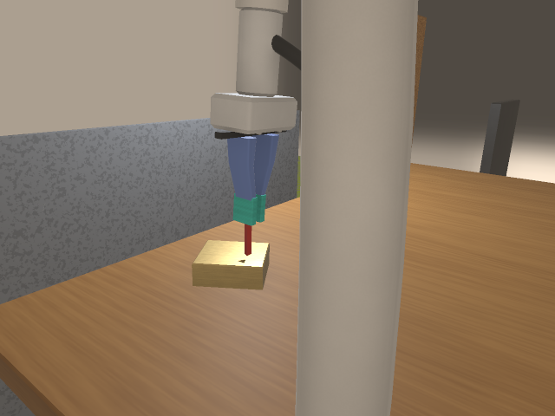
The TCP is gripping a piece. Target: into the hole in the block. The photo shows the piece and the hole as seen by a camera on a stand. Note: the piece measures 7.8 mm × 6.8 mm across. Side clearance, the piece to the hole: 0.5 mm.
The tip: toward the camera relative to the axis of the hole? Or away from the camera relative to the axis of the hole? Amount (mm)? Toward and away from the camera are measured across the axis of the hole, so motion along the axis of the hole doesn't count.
Hard to tell from this view: probably between 8.0 mm toward and 4.0 mm away. I'd look again from closer, or from another side.
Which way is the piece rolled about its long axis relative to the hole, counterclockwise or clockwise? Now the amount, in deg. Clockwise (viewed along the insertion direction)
Unclear from this view: probably between 78° clockwise and 12° clockwise. I'd look again from closer, or from another side.
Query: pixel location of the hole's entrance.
(242, 261)
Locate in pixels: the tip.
(247, 254)
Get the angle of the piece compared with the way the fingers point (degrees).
3°
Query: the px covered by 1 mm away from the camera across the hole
0.4
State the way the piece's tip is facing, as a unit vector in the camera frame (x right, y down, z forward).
[-0.03, 0.95, 0.30]
